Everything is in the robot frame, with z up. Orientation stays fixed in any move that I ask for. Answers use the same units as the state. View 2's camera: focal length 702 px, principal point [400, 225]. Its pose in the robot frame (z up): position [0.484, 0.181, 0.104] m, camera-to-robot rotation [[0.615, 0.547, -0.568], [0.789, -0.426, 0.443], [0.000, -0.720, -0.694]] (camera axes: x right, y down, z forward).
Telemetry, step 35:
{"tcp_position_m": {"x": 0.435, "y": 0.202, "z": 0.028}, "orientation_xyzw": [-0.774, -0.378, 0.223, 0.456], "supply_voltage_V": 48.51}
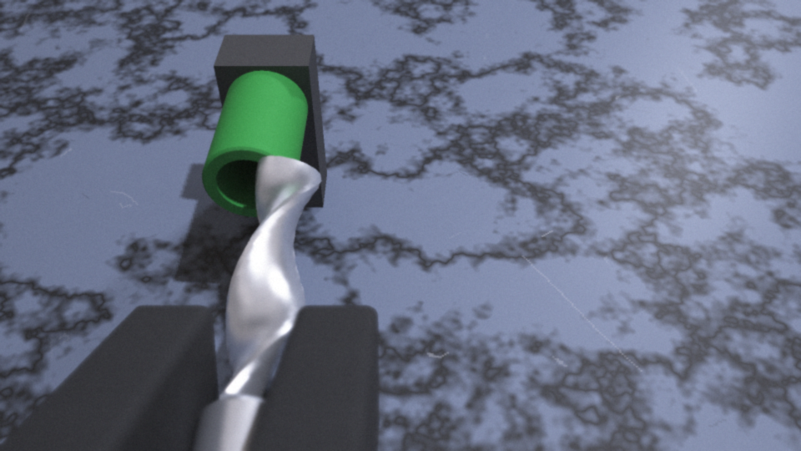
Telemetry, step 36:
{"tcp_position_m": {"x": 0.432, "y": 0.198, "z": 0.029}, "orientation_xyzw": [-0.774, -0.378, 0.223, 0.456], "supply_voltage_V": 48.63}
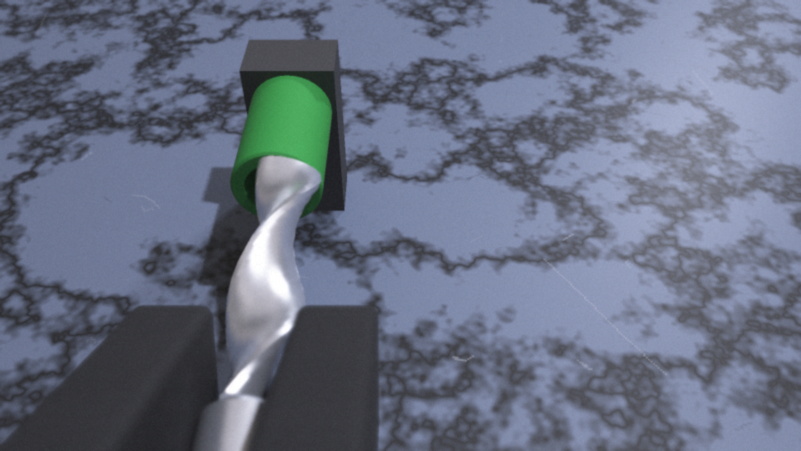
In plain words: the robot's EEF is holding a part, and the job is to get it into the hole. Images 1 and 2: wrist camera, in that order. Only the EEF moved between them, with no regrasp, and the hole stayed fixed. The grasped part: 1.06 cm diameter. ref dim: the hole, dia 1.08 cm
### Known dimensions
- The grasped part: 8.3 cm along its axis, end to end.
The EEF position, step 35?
{"x": 0.435, "y": 0.202, "z": 0.028}

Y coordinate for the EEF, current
0.198 m

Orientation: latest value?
[-0.774, -0.378, 0.223, 0.456]
